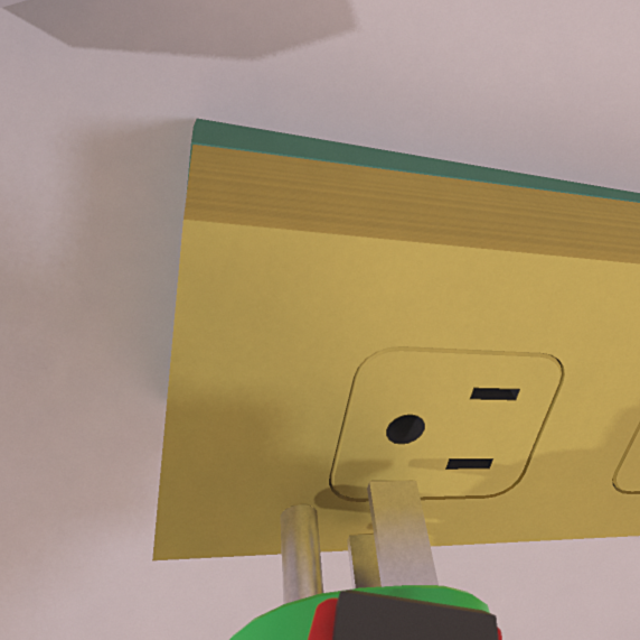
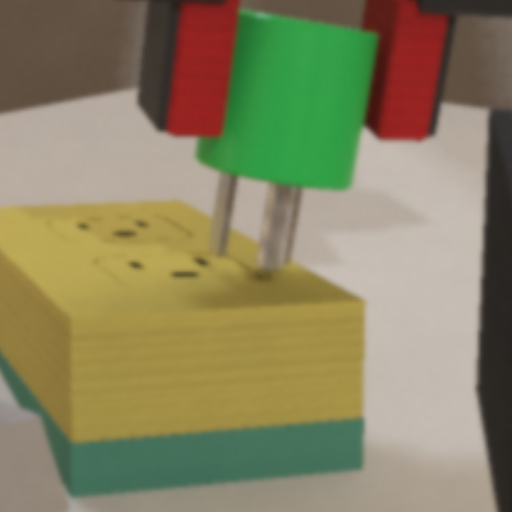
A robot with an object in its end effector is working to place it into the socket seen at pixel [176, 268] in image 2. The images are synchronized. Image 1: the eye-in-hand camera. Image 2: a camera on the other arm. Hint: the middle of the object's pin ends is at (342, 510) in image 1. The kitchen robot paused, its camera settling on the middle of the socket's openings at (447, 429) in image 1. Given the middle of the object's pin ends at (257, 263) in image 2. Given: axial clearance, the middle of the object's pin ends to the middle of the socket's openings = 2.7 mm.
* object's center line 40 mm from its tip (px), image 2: (294, 44)
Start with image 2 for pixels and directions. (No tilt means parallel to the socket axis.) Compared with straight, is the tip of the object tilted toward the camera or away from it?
The tip is tilted 2° toward the camera.
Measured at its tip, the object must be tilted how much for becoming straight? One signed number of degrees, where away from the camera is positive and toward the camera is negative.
+2°
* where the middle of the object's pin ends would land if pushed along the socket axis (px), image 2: (257, 278)
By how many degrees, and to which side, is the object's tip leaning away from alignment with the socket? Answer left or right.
9 degrees, left
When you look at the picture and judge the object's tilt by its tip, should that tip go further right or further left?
The tip should go further right.
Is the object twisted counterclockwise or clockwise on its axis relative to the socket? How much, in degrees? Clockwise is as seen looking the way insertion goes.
0 deg
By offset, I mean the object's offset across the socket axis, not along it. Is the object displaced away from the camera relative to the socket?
No
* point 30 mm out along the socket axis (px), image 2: (176, 107)
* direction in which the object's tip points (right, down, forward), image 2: [-0.17, 0.98, 0.12]
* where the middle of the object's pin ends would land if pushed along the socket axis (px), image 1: (340, 493)
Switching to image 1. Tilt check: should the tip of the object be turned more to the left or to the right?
left
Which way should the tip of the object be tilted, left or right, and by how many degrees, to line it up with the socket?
Left, 4 degrees
